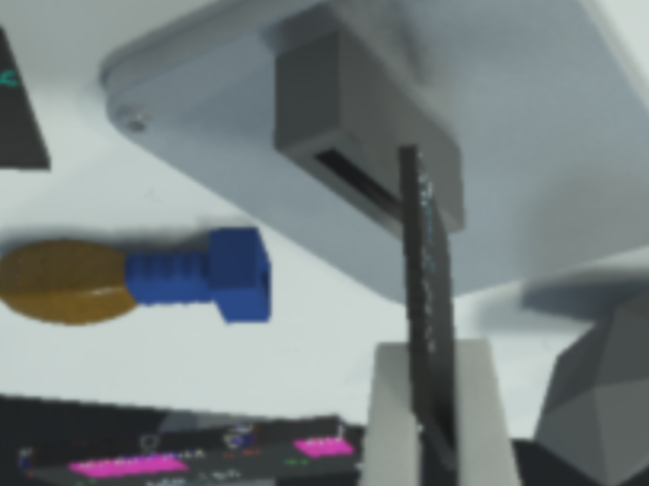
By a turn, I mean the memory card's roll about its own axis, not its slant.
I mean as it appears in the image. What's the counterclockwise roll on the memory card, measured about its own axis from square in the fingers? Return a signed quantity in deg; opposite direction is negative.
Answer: 9
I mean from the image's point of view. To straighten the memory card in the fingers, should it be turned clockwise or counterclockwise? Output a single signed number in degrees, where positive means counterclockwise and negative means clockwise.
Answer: -9
